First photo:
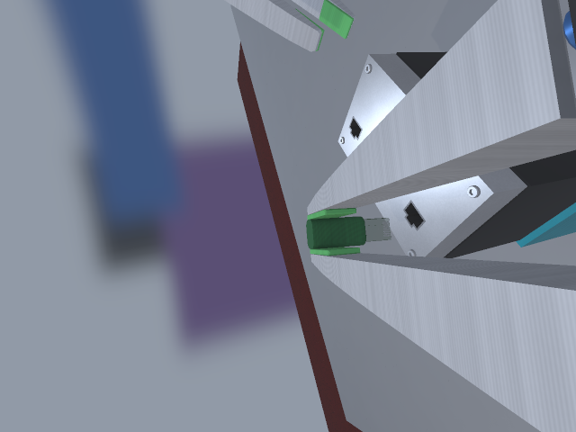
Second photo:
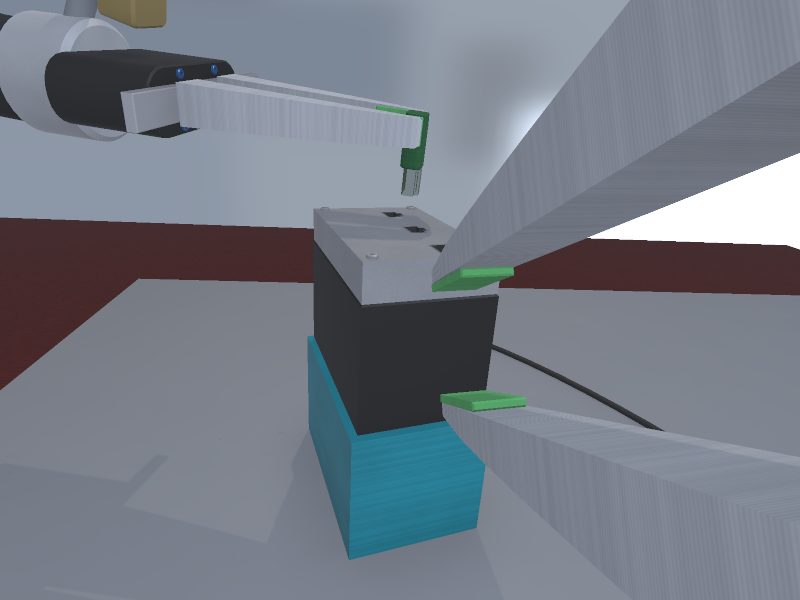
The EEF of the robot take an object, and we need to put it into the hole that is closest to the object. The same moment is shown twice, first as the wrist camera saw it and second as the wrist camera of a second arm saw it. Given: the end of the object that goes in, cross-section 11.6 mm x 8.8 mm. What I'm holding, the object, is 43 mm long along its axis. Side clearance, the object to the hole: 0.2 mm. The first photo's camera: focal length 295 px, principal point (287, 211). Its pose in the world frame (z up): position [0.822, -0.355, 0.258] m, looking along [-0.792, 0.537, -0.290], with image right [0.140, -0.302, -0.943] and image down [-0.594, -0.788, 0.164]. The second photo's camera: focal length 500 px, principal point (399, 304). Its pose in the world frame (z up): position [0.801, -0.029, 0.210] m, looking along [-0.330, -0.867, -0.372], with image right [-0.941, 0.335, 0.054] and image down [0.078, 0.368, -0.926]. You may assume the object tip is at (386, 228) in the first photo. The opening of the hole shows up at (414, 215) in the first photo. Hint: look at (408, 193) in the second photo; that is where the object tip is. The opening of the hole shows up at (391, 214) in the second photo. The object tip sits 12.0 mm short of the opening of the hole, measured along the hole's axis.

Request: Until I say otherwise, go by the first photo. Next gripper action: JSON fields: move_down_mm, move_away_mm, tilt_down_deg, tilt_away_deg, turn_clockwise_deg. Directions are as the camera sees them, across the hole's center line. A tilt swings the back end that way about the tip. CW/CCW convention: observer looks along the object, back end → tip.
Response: {"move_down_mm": -4.0, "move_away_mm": -8.4, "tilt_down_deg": 7, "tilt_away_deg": -4, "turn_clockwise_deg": -30}
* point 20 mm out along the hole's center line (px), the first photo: (381, 222)
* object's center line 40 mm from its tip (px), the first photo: (314, 234)
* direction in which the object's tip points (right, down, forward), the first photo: [0.98, -0.05, 0.21]
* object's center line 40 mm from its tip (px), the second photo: (417, 118)
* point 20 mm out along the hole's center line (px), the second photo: (393, 178)
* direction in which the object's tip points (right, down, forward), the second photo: [-0.10, 0.86, 0.49]
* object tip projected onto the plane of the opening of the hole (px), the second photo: (407, 214)
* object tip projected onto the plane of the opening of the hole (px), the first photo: (405, 224)
